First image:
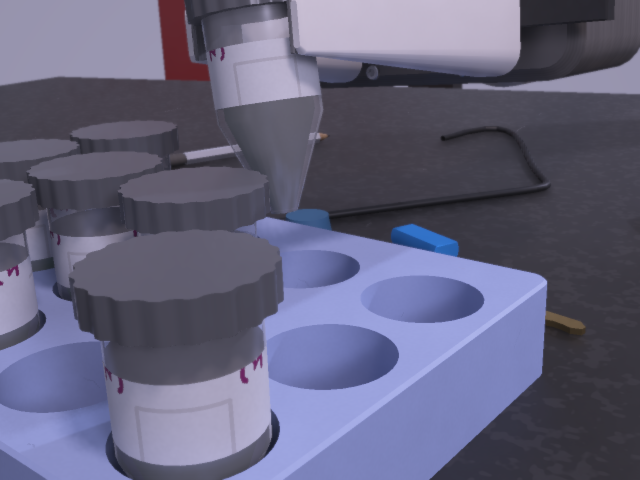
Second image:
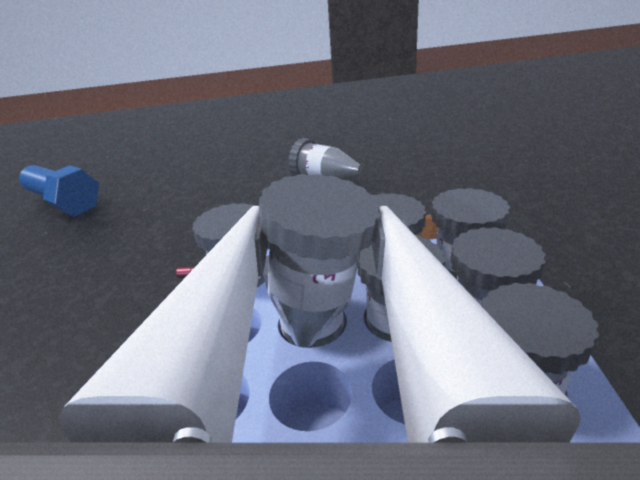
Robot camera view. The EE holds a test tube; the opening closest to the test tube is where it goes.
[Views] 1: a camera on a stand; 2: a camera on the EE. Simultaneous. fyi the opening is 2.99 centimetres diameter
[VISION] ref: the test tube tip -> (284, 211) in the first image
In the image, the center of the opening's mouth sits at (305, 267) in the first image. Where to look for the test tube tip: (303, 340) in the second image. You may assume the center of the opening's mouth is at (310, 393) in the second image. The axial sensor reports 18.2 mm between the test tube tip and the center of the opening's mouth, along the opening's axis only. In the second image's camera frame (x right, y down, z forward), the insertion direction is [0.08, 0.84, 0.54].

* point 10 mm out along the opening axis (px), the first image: (303, 233)
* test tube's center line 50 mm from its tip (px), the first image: (255, 13)
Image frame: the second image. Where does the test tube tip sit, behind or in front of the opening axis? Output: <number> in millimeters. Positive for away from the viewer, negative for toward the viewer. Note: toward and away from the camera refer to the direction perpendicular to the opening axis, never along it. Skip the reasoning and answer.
8.3
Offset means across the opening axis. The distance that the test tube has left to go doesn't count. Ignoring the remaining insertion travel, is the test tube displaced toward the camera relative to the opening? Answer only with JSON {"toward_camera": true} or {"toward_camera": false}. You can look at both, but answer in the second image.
{"toward_camera": false}
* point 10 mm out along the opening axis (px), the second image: (307, 374)
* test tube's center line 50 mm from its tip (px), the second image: (318, 223)
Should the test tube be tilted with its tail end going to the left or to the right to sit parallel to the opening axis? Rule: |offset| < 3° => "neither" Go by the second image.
left
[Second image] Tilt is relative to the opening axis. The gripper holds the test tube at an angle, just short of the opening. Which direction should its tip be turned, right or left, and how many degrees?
Right, 9.8 degrees
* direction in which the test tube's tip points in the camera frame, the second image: [-0.10, 0.81, 0.58]
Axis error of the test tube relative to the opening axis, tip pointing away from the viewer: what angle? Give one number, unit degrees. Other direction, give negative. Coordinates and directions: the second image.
4.5
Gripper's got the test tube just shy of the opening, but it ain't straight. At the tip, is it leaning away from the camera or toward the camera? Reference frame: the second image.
Away
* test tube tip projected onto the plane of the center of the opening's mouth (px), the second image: (308, 375)
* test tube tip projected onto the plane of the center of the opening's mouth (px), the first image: (287, 277)
